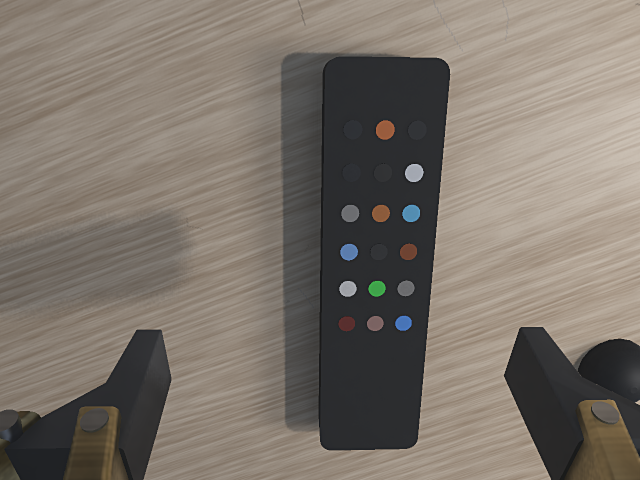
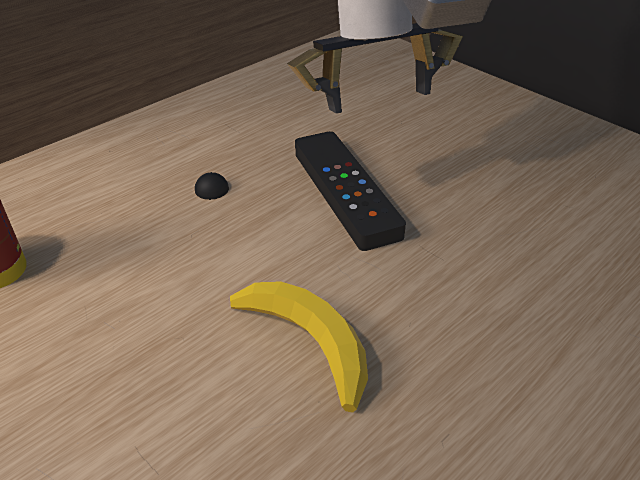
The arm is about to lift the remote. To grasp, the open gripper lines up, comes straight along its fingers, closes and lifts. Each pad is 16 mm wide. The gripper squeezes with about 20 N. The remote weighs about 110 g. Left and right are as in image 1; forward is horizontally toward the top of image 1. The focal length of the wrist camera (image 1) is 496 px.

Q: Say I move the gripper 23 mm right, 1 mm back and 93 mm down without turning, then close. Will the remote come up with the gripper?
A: Yes

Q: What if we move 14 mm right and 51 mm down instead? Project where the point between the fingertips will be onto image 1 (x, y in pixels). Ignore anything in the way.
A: (372, 270)

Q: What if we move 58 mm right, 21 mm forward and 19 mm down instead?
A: (562, 237)

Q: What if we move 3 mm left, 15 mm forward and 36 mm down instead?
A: (321, 240)

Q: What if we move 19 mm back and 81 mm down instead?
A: (324, 286)

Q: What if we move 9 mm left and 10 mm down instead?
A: (302, 333)

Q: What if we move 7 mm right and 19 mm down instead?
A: (360, 316)

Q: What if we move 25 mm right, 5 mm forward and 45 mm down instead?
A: (408, 263)

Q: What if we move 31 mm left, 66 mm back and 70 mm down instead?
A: (246, 406)
